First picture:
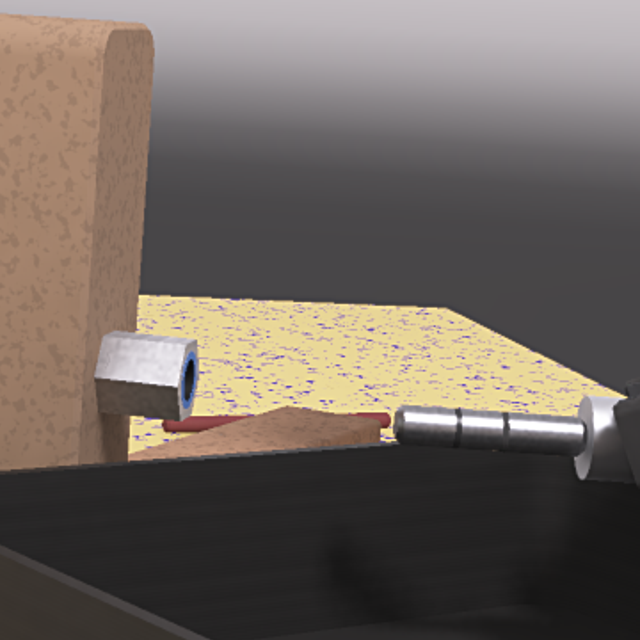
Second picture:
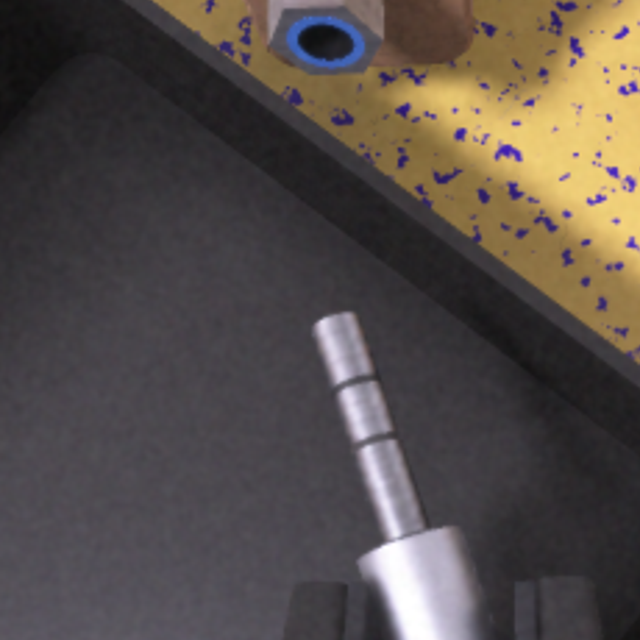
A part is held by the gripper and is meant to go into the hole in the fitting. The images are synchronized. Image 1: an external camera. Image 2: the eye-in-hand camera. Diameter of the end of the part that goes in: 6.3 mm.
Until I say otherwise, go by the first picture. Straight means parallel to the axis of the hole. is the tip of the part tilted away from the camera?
no
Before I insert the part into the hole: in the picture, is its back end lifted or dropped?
Lifted
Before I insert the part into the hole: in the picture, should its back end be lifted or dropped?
Dropped
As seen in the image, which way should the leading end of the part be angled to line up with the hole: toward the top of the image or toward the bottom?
top
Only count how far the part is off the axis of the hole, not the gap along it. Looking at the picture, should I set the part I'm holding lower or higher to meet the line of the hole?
higher
